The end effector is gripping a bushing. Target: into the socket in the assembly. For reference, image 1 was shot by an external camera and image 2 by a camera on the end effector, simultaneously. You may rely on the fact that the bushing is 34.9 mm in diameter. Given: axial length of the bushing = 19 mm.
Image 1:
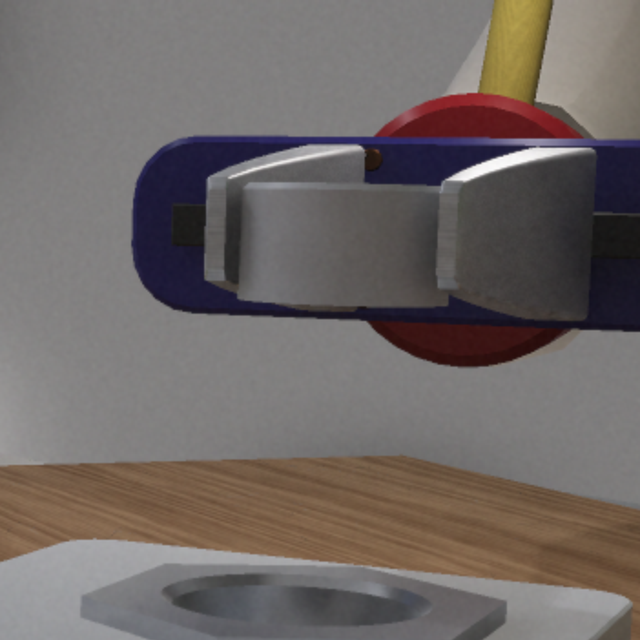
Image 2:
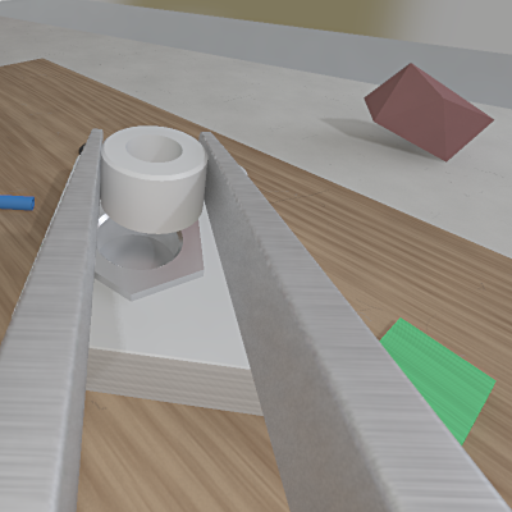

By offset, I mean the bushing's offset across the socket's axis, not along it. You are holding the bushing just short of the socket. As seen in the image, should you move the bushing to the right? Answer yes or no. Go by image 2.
No

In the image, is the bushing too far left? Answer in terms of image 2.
No

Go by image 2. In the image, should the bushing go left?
Yes

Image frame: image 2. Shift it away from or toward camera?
Away

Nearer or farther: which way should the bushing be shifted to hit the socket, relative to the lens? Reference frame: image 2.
Farther

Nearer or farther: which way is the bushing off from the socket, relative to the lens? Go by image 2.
Nearer
